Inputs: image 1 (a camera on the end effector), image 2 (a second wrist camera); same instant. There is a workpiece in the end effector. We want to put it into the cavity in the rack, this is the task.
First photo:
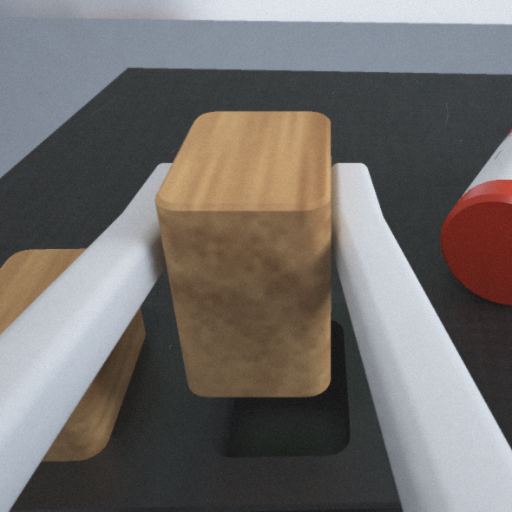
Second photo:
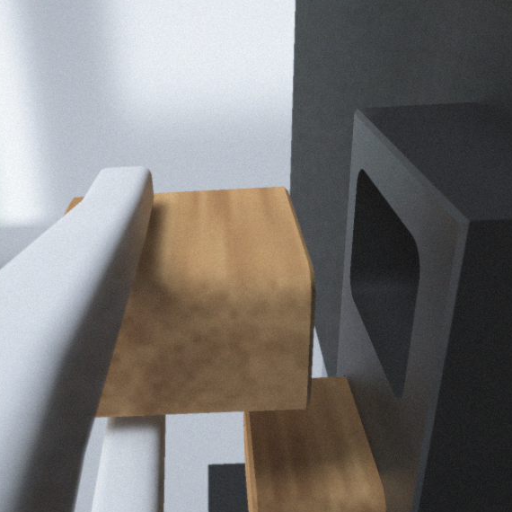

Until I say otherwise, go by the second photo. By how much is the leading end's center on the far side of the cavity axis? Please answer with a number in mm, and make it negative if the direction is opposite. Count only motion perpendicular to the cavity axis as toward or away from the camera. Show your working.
The second photo: leading end at [297, 289], cavity at [377, 274]
The first photo: leading end at [266, 327], cavity at [284, 379]
Let g be the gap along the axis, d the offset away from the second photo's camera, and s the offset downward in the second photo
s ≈ 2.3 mm
In the second photo it looks 16.7 mm out along the axis: 0.97 g + 0.25 d = 16.7
In the first photo it looks 13.0 mm out along the axis: 0.67 g + 0.67 d - 0.3 s = 13.0
Solving: g = 16.1 mm, d = 4.3 mm
=> 4.3

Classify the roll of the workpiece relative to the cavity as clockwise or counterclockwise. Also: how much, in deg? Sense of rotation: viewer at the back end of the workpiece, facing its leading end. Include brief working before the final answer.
Across its leading end, its midline runs from [295, 347] to [299, 223]
Matched to the cavity, that would run from [295, 348] to [298, 223]
So it's rolled about 1° clockwise
=> 1 deg clockwise

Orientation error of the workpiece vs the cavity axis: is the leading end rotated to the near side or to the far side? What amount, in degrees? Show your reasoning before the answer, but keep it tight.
Leading end at [297, 289]
30 mm back along its center line: [158, 295]
If it were straight, that would be at [158, 295]
The difference has a component of 0.0 px to the near side
At about 0.5 px/mm, that's 0.0 / 0.5 = 0.0 mm
Its back end leans asin(0.0 / 30) = 0° that way
=> 0 deg

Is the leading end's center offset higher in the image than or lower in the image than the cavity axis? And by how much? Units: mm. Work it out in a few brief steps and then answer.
Leading end at [297, 289], cavity at [377, 274]
Gap along the axis ≈ 16.2 mm
Pushed straight in, it lands at [372, 285]
Its miss has a component of 11.1 px toward the bottom of the picture
Scale that way ≈ 4.75 px/mm
Offset = 11.1 / 4.75 = 2.3 mm
=> 2.3 mm lower
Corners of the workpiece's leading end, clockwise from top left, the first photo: [220, 274], [326, 274], [326, 396], [188, 396]
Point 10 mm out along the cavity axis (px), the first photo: [283, 352]
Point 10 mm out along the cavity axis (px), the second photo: [329, 276]
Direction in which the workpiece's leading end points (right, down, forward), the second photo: [1.00, -0.05, -0.03]
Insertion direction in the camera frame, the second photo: [1.00, -0.05, -0.03]
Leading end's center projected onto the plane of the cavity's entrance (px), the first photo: [269, 372]
